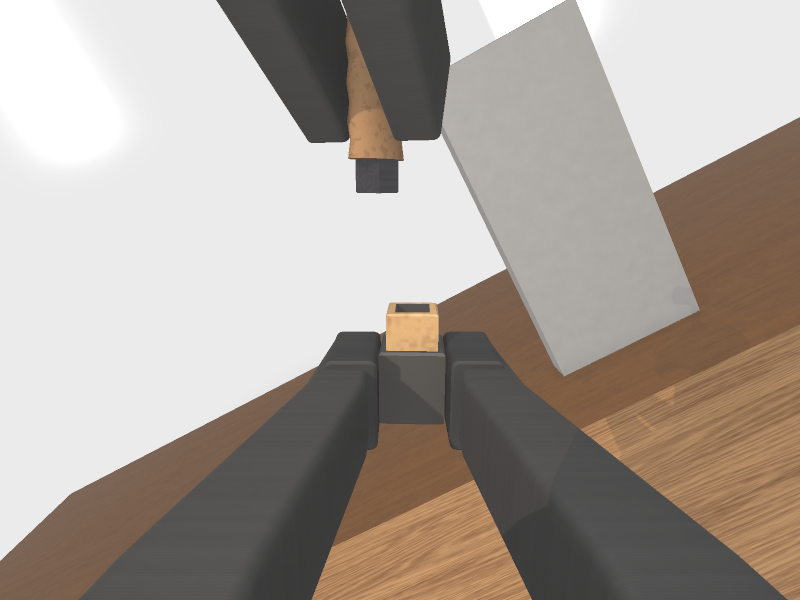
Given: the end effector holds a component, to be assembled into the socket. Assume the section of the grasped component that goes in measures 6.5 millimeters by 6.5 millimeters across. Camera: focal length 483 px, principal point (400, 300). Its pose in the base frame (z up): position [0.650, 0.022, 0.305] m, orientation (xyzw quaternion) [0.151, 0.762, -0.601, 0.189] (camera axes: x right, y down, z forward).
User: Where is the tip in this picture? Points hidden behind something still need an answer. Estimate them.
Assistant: (377, 192)
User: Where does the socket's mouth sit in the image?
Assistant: (412, 308)
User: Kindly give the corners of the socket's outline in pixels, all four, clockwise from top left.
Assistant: (396, 303), (429, 304), (430, 312), (394, 312)
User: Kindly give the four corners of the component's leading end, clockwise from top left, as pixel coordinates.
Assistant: (356, 193), (375, 192), (398, 192), (379, 193)
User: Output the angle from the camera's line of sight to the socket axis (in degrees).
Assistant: 76°
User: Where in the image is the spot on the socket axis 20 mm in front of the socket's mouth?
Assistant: (413, 213)
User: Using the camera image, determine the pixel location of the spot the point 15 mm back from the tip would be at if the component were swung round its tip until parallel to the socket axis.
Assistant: (376, 118)
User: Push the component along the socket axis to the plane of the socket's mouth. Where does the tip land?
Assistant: (378, 302)
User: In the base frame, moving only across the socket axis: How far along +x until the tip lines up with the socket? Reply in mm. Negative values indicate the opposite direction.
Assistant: -7
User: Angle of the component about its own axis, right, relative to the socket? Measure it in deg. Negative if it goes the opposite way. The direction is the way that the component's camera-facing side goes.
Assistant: -35
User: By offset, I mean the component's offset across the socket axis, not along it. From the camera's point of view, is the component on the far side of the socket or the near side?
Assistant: The far side
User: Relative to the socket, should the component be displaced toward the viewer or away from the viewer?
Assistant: Toward the viewer
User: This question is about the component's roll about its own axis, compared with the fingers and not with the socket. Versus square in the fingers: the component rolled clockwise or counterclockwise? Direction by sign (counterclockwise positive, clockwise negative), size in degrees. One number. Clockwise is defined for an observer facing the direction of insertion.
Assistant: -22
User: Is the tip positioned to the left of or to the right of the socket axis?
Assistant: left
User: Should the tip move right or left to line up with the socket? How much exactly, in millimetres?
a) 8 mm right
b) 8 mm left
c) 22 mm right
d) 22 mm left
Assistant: a
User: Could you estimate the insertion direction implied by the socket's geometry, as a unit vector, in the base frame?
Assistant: [0.47, 0.00, -0.88]
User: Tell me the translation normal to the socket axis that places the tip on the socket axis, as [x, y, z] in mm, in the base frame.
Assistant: [-6.7, 5.2, -3.5]
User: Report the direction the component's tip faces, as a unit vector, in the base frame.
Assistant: [0.47, 0.00, -0.88]
